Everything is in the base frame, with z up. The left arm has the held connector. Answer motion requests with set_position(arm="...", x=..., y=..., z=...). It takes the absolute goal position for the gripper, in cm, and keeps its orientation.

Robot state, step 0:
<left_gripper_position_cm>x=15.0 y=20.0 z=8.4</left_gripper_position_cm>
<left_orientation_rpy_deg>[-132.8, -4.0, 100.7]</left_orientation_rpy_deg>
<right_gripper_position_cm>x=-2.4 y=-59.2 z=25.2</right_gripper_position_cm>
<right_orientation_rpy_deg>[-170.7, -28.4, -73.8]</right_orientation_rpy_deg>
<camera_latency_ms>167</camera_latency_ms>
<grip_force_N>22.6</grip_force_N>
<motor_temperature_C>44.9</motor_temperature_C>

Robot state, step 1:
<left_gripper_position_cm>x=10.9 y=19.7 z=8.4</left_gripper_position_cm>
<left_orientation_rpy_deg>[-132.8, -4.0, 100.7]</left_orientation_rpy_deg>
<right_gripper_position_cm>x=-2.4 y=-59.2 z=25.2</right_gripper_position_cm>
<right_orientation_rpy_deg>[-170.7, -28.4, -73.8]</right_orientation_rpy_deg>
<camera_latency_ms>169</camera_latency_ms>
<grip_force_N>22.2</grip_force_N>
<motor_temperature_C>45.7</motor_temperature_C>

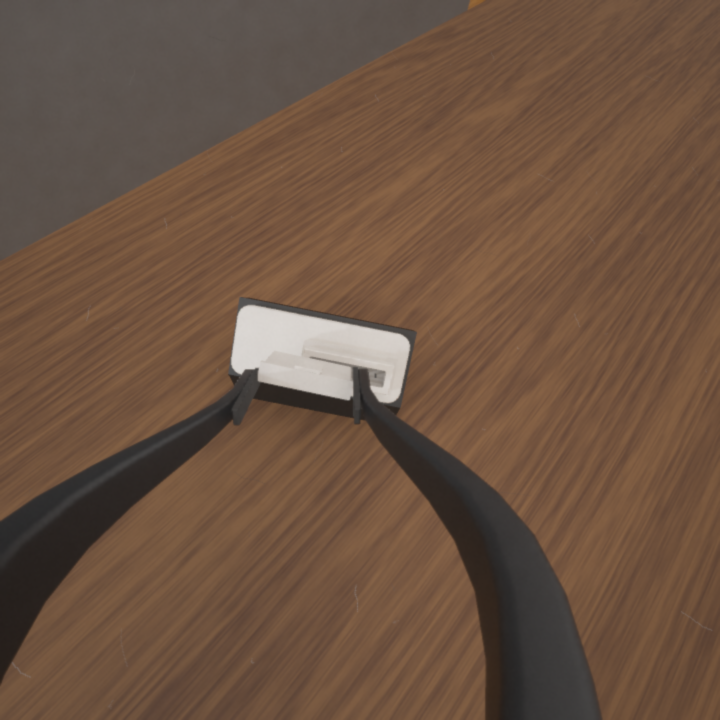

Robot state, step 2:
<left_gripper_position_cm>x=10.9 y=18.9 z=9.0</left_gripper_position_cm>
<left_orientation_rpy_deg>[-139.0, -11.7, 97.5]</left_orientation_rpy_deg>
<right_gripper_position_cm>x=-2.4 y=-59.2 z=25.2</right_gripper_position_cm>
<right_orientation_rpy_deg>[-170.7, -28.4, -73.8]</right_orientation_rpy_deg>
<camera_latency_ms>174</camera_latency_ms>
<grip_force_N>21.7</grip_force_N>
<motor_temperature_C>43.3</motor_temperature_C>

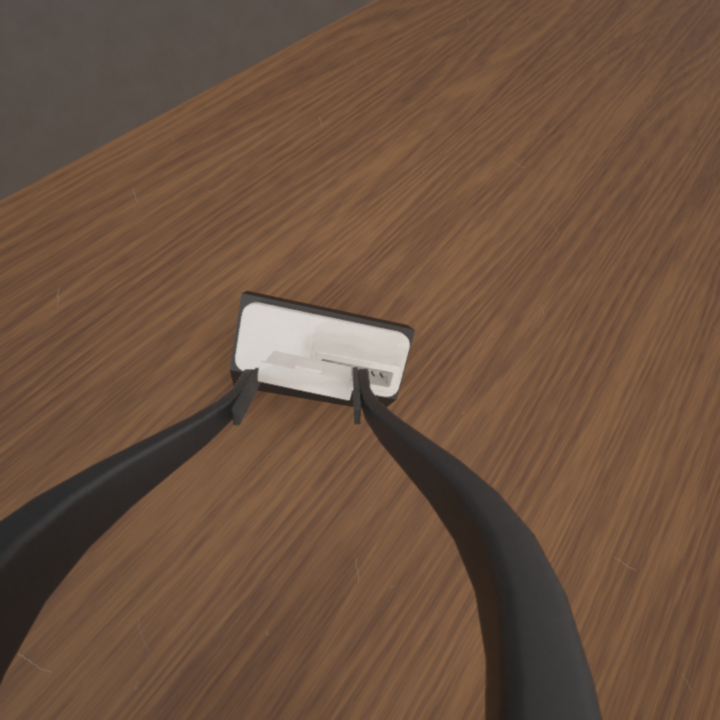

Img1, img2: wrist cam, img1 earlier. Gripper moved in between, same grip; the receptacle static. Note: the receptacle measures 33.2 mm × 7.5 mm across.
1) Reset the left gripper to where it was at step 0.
set_position(arm="left", x=15.0, y=20.0, z=8.4)
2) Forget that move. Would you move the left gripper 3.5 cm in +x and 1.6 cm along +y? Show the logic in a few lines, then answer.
Now at x=10.9 y=18.9 z=9.0
Move by x=3.5 y=1.6 z=0.0
x: 10.9 + 3.5 = 14.4
y: 18.9 + 1.6 = 20.5
z: 9.0 + 0.0 = 9.0
Final answer: set_position(arm="left", x=14.4, y=20.5, z=9.0)
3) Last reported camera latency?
174 ms
